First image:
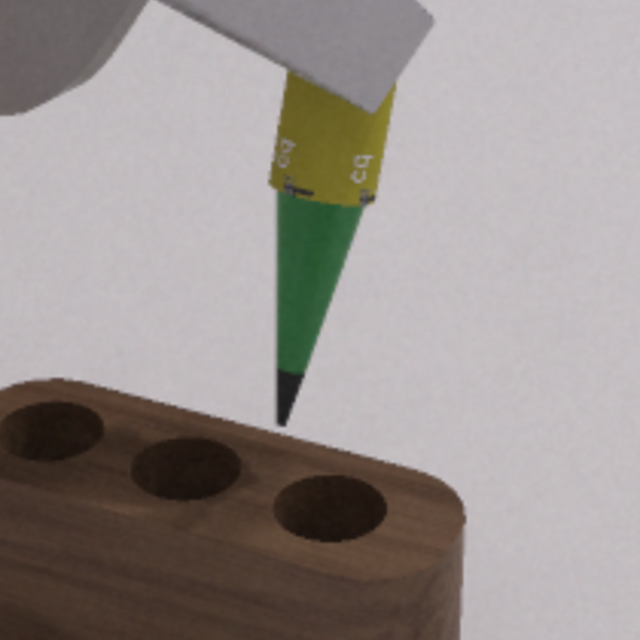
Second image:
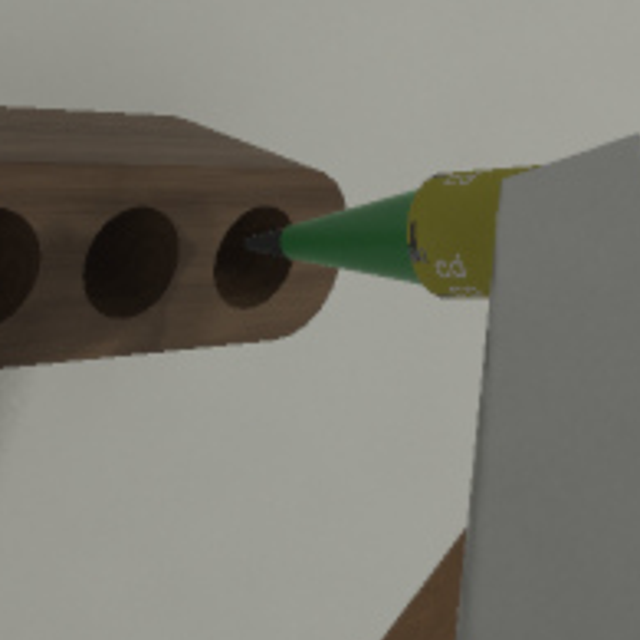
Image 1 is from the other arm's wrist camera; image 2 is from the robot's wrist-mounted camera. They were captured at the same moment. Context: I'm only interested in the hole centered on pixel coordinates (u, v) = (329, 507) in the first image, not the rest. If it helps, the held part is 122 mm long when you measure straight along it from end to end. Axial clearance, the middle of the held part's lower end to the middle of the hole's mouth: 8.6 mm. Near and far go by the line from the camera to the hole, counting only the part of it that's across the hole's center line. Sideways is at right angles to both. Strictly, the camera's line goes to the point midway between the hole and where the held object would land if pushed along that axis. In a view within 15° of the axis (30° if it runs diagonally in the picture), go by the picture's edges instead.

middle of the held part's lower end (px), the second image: (247, 243)
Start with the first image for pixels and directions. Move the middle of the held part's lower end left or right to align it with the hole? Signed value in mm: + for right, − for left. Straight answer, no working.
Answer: +7.2
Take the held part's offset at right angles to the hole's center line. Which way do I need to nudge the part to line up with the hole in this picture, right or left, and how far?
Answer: Right, 7.2 mm
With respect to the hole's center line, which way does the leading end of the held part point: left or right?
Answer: left
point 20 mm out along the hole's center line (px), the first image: (330, 394)
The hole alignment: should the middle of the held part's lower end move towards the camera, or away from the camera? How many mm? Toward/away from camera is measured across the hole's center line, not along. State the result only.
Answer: towards, 9.3 mm
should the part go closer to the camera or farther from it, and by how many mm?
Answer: closer to the camera, 9.3 mm
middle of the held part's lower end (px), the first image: (280, 424)
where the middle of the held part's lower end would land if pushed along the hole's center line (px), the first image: (281, 471)
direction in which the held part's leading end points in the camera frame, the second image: [-0.71, 0.06, 0.70]
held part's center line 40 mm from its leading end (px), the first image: (326, 163)
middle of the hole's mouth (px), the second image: (255, 257)
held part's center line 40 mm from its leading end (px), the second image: (474, 234)
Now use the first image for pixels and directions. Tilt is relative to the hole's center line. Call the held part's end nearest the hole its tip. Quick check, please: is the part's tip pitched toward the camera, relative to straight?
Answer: Yes
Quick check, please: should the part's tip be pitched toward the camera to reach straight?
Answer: No
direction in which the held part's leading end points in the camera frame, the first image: [-0.17, 0.95, 0.26]
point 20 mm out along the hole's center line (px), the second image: (345, 300)
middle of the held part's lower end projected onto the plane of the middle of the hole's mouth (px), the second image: (210, 226)
